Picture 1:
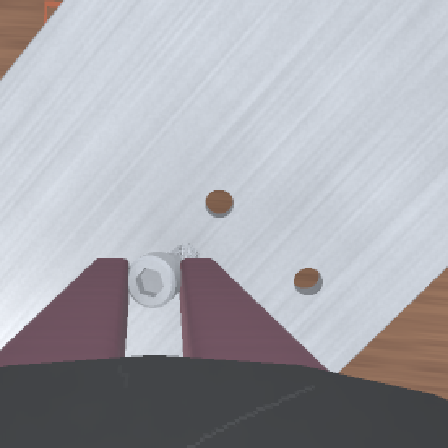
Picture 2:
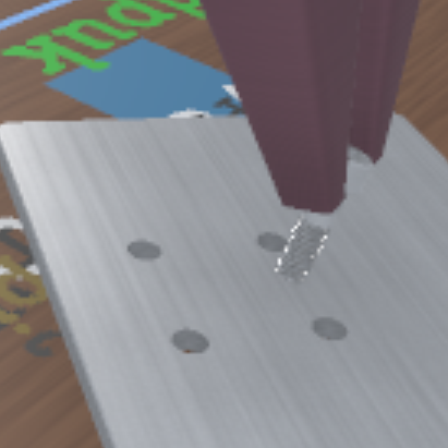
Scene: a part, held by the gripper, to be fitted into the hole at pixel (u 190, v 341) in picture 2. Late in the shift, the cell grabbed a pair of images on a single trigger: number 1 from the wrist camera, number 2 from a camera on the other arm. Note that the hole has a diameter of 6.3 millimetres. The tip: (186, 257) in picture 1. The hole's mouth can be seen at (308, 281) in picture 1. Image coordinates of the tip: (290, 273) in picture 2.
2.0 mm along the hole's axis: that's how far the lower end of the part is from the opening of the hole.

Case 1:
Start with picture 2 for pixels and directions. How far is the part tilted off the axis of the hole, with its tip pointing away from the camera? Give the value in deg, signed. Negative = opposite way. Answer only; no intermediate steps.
-10.2
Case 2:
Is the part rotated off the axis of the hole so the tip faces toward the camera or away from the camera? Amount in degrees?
10.2 degrees toward
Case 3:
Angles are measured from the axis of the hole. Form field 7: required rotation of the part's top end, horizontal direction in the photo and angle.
Left, 9.1°
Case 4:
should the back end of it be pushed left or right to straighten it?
left
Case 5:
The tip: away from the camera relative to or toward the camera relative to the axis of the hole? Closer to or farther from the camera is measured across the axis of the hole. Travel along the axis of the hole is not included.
Away
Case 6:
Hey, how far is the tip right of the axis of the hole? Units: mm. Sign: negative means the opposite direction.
+13.6
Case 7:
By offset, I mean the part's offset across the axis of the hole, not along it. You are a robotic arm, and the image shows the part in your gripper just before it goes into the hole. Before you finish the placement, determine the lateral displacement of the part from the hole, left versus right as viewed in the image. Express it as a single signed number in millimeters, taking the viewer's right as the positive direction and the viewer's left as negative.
+13.6 mm
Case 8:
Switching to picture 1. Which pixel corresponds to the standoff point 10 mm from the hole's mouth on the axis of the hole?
(316, 298)
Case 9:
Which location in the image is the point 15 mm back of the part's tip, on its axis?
(165, 271)
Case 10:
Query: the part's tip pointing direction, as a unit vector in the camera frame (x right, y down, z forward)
[0.30, -0.02, 0.95]
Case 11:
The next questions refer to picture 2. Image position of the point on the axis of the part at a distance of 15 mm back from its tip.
(325, 201)
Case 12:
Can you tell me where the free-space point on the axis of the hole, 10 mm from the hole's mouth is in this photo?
(201, 294)
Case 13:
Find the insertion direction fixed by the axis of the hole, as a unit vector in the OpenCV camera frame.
[-0.12, 0.74, 0.67]
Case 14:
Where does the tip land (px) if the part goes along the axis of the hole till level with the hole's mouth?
(287, 282)
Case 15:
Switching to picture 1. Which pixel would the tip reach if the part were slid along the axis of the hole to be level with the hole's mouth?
(187, 254)
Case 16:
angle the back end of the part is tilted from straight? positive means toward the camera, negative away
+7.9°
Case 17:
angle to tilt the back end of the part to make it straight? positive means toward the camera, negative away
-7.9°
